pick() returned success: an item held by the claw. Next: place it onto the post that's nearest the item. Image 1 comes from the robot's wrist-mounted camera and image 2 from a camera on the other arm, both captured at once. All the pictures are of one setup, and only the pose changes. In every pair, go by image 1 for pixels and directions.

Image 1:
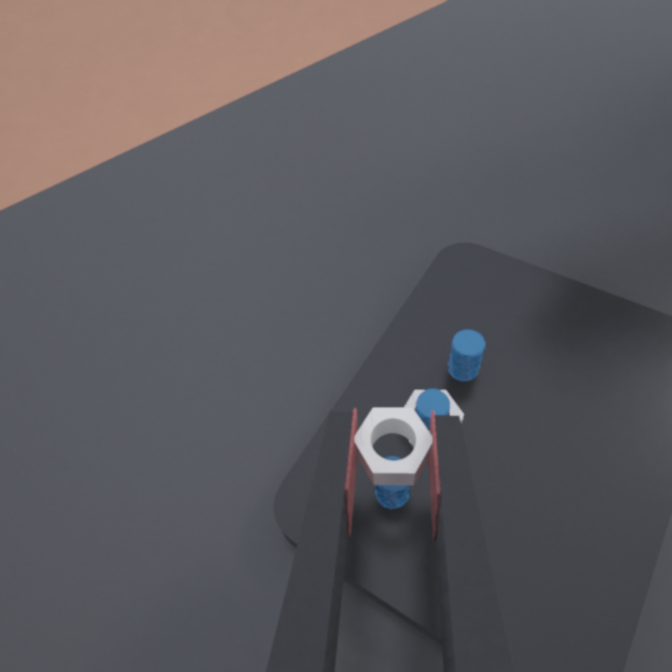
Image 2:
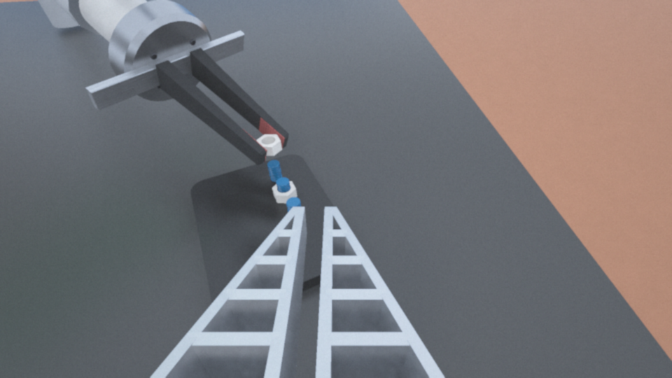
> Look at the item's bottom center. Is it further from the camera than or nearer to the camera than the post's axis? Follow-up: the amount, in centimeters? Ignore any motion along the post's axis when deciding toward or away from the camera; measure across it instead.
0.00 cm

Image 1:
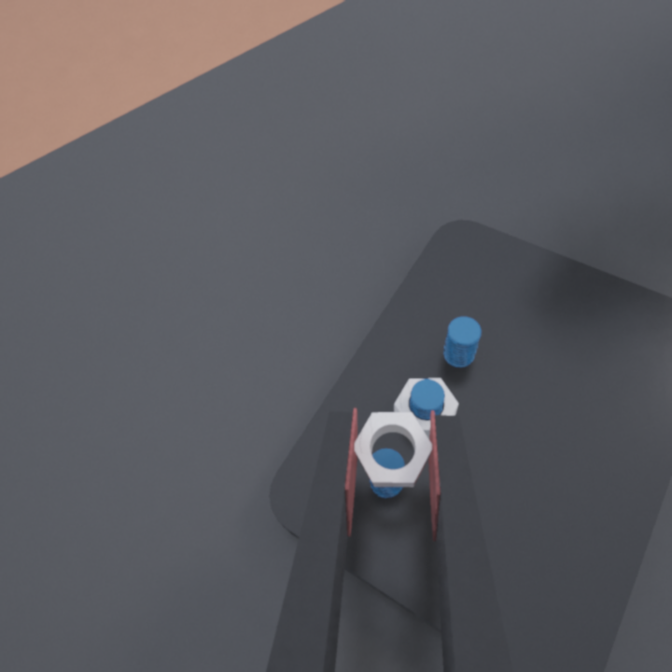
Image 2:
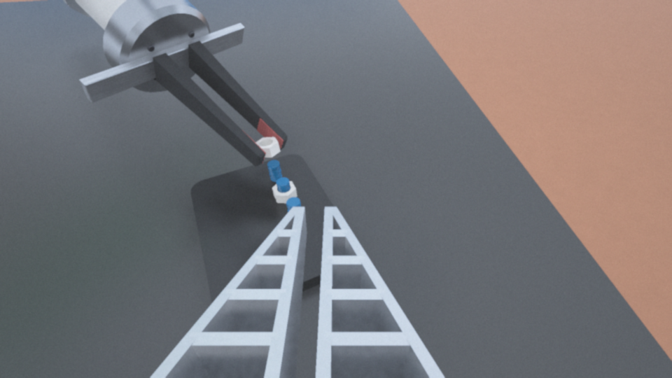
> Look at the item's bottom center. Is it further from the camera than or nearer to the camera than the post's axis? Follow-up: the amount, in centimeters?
0.03 cm nearer

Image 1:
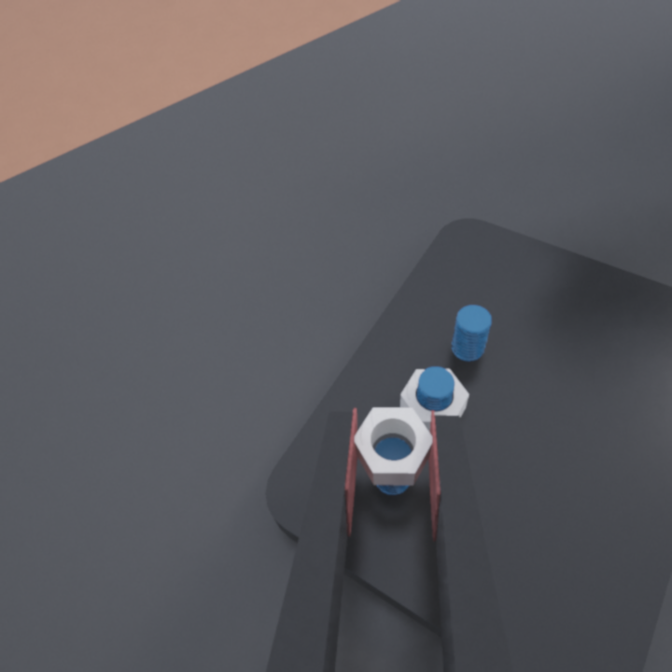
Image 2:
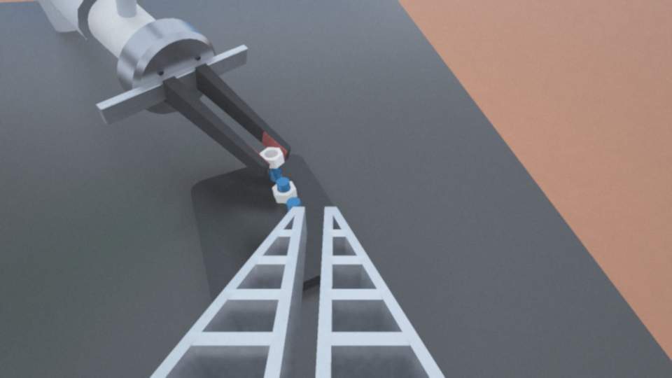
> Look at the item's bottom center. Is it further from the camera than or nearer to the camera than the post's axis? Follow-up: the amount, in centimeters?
0.00 cm
